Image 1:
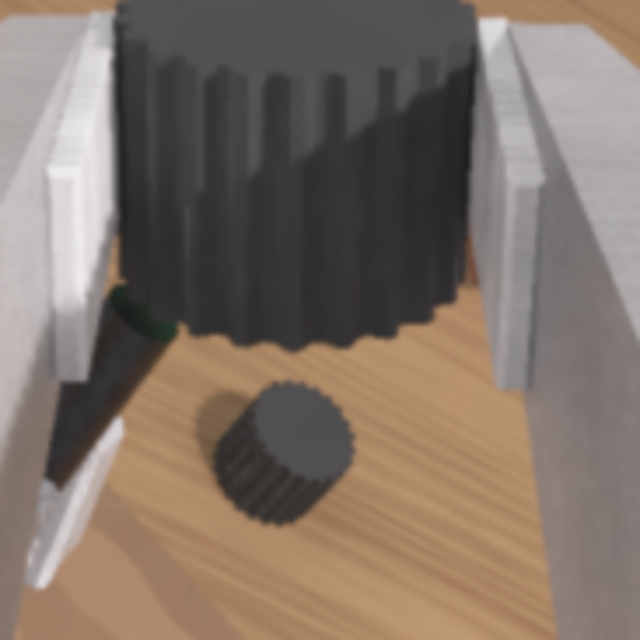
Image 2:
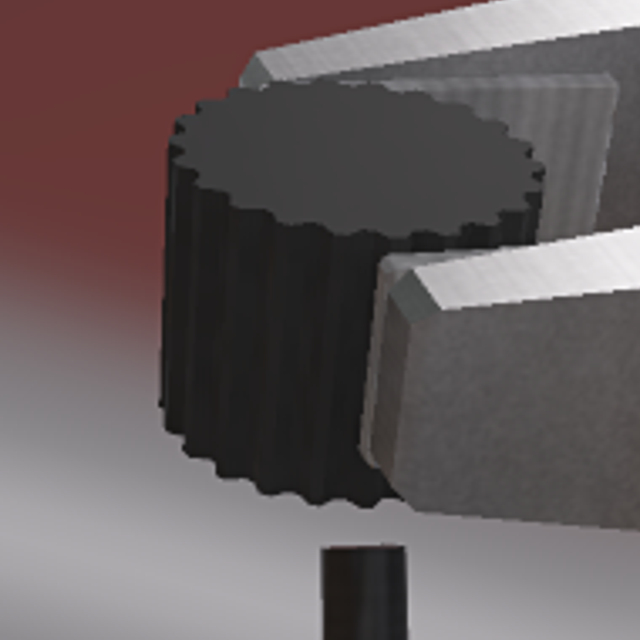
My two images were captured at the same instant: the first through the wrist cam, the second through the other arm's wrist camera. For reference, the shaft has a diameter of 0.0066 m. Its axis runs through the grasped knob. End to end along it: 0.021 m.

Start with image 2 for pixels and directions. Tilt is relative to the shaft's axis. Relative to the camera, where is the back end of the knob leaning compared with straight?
Toward the camera
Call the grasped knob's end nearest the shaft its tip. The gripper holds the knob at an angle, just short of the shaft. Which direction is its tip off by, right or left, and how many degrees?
Left, 7 degrees
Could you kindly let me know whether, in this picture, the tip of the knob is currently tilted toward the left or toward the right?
The tip is tilted toward the left.
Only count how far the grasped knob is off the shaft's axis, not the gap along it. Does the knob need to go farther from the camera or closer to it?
Closer to the camera, by 7.0 mm.
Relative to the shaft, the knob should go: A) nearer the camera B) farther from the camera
A
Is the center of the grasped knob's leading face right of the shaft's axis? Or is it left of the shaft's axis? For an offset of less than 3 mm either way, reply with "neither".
neither
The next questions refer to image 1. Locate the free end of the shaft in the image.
(144, 312)
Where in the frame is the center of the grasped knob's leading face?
(291, 267)
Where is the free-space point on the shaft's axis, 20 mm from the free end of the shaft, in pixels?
(281, 123)
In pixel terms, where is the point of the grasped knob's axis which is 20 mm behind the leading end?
(295, 25)
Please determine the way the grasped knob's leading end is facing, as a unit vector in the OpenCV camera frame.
[-0.01, 0.92, 0.38]
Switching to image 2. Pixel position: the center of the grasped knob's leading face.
(332, 413)
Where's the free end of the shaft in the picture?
(362, 546)
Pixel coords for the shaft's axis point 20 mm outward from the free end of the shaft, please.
(355, 273)
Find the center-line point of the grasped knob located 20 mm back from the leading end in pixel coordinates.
(356, 167)
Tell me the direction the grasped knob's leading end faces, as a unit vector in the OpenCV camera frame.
[-0.10, 0.75, 0.65]
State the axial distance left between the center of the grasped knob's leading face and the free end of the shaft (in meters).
0.0101 m
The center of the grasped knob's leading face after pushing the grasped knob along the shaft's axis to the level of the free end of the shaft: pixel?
(336, 544)
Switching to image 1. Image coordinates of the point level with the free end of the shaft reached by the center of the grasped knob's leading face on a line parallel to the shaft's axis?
(221, 359)
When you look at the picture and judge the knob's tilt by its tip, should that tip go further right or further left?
The tip should go further left.
